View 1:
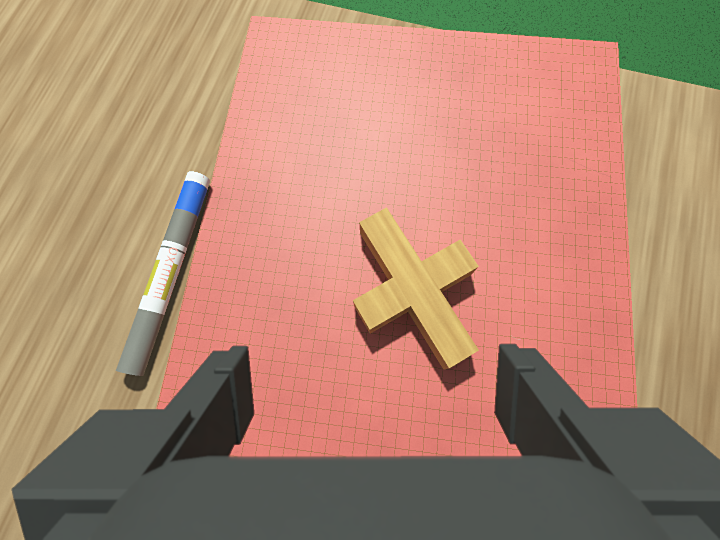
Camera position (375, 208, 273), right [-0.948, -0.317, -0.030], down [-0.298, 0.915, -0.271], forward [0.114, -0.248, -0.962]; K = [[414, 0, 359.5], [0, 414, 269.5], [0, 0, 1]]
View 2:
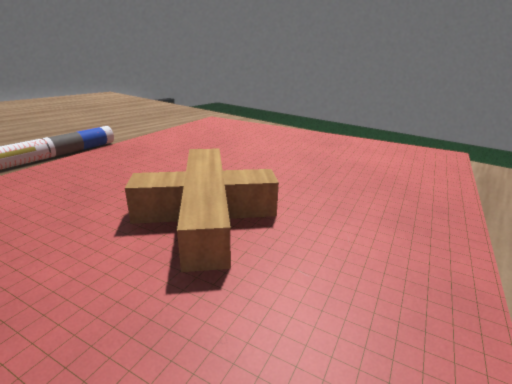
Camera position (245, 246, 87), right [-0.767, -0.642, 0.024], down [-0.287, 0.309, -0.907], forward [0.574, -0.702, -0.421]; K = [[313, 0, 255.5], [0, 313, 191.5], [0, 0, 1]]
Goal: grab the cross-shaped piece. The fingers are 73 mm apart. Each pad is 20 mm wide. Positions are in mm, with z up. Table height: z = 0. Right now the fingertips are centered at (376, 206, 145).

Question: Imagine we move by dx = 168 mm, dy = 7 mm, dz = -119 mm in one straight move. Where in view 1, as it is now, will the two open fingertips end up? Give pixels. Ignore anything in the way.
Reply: (53, 305) and (169, 304)

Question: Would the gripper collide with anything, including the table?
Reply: No

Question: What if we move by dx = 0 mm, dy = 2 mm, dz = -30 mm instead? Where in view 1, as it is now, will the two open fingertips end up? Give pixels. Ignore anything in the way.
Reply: (273, 386) and (471, 385)

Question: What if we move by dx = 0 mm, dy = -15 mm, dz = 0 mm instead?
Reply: (270, 333) and (507, 331)

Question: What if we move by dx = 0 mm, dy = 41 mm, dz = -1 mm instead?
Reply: (196, 526) and (459, 527)
